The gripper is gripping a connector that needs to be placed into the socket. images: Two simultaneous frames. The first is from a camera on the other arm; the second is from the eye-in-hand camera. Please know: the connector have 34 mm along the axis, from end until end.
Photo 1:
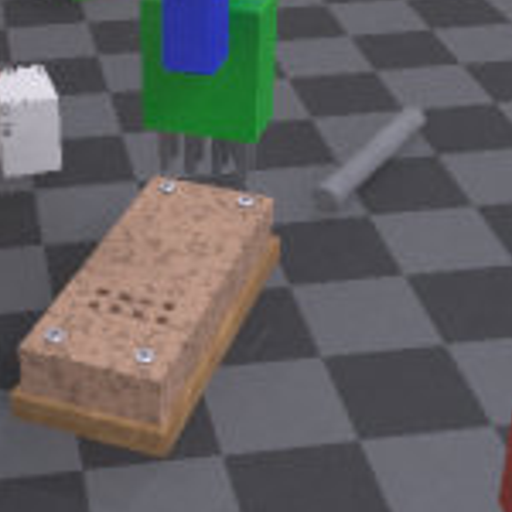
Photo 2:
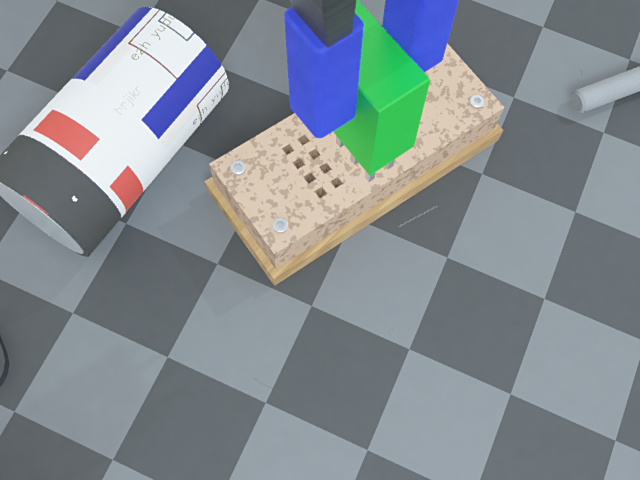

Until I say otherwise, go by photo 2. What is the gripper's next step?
Move the connector 10.3 mm to the left and 12.5 mm away from the viewer. Then slide it straight in.
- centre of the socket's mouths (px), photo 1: [130, 305]
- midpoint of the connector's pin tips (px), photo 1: [207, 167]
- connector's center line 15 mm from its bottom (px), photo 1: [208, 94]
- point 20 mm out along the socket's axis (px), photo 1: [129, 223]
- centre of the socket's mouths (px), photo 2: [312, 165]
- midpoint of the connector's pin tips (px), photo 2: [357, 145]
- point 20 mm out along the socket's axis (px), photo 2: [313, 127]
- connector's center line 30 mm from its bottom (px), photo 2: [365, 65]
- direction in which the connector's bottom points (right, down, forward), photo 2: [0.00, 0.36, 0.93]
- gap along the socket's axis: 35.9 mm
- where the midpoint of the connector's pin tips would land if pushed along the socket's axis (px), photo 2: [347, 212]
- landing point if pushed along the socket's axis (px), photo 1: [202, 321]
